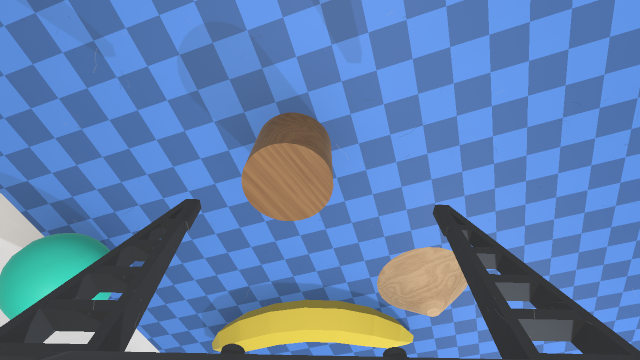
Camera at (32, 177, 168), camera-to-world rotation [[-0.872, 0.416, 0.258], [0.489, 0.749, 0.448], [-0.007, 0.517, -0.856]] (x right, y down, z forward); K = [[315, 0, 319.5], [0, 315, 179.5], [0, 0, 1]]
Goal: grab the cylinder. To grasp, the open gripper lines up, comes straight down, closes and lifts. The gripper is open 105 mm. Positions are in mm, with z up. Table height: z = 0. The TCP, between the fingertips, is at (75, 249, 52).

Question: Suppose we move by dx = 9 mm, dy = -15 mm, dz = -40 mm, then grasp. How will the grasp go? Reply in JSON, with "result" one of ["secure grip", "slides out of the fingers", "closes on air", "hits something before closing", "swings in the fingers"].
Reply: {"result": "secure grip"}

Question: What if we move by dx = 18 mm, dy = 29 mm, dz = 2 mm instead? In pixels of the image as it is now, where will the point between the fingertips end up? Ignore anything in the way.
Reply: (314, 264)

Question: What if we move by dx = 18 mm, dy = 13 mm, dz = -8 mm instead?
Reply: (299, 228)

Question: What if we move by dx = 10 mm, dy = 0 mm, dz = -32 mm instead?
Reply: (302, 178)

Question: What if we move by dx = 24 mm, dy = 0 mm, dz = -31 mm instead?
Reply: (280, 190)

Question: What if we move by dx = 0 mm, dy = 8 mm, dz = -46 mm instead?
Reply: (324, 170)

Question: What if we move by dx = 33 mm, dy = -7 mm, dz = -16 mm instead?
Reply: (256, 203)

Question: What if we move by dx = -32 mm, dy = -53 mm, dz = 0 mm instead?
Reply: (323, 63)

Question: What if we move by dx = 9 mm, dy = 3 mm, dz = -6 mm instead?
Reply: (304, 210)
